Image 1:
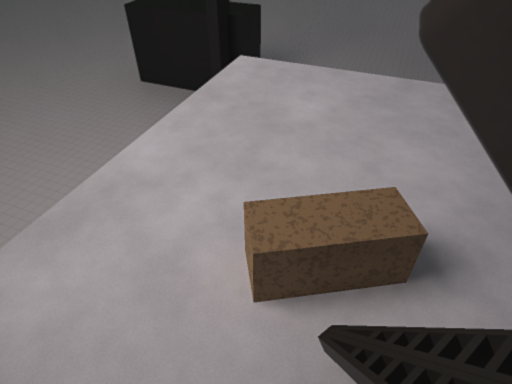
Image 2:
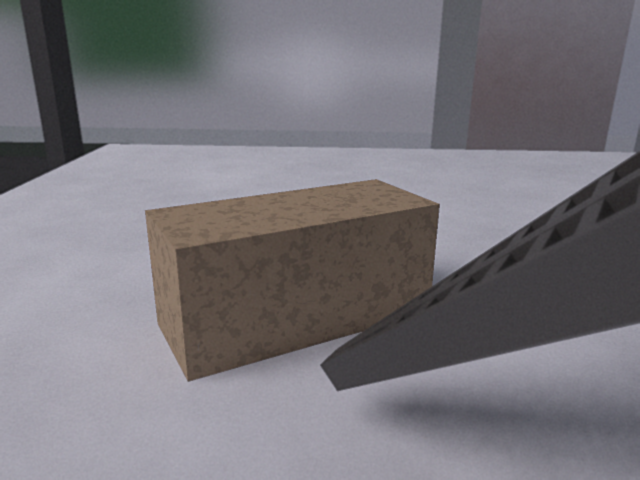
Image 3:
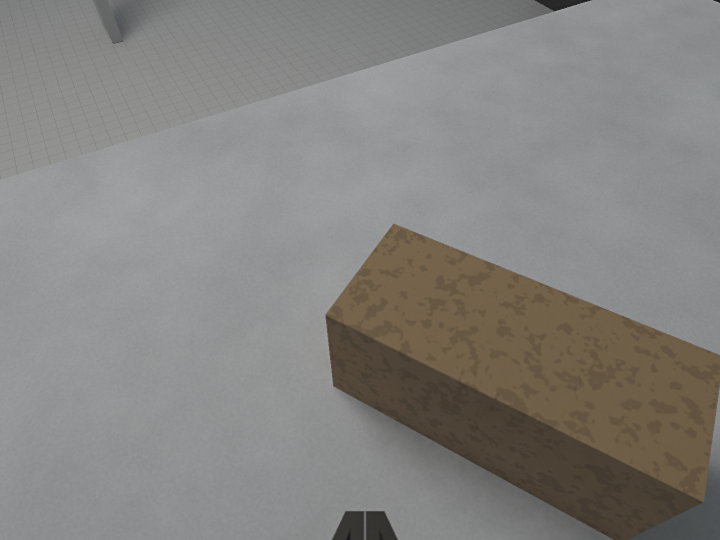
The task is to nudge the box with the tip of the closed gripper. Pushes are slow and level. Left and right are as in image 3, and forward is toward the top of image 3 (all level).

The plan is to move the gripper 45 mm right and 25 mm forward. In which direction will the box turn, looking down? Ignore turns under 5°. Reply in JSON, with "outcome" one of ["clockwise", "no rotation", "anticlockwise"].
{"outcome": "anticlockwise"}
